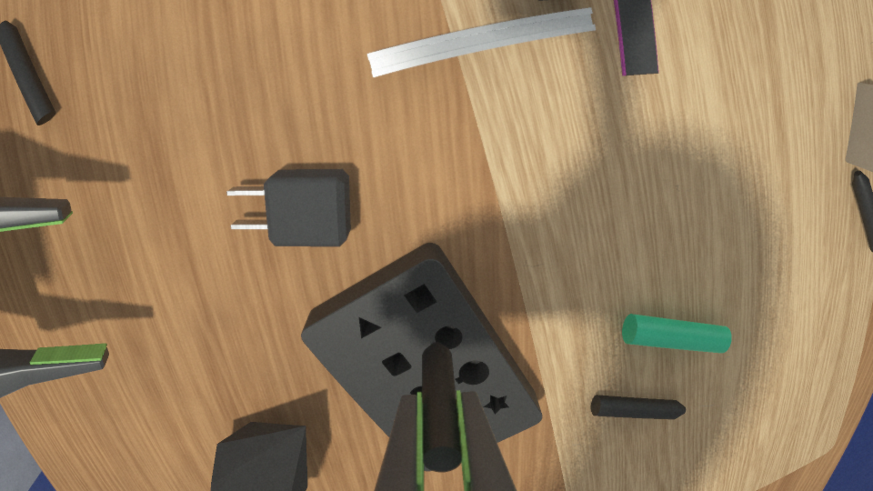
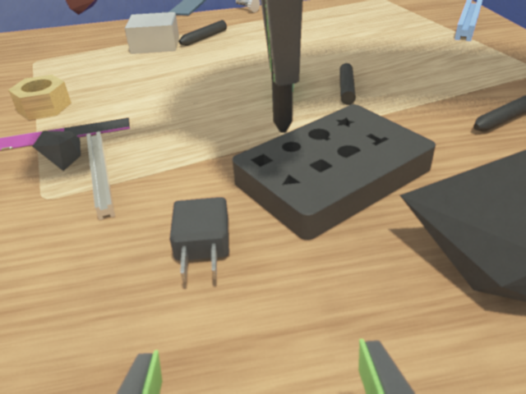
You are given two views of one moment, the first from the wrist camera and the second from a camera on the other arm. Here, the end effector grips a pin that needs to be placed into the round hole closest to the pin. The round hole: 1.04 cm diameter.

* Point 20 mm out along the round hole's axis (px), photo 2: (291, 113)
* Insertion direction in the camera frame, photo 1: [-0.04, -0.38, 0.93]
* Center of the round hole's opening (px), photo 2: (291, 146)
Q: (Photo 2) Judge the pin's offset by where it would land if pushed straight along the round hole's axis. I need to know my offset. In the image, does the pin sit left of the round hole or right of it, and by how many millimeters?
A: Left of it, 4.1 mm
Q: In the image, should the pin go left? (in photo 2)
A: No
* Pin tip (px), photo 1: (436, 347)
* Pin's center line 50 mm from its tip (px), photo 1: (442, 452)
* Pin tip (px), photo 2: (283, 130)
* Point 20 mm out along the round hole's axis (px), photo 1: (451, 369)
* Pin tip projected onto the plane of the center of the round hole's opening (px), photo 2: (283, 152)
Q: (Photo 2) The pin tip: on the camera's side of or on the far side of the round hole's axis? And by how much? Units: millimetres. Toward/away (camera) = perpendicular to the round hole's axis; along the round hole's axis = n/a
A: Camera's side, 5.5 mm
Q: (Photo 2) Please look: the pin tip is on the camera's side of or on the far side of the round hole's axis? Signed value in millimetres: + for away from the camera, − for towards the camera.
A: -5.5
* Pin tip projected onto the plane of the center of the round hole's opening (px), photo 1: (435, 327)
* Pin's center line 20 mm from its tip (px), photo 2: (282, 95)
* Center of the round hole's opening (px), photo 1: (448, 337)
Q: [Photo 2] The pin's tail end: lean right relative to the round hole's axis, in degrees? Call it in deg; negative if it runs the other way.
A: 0
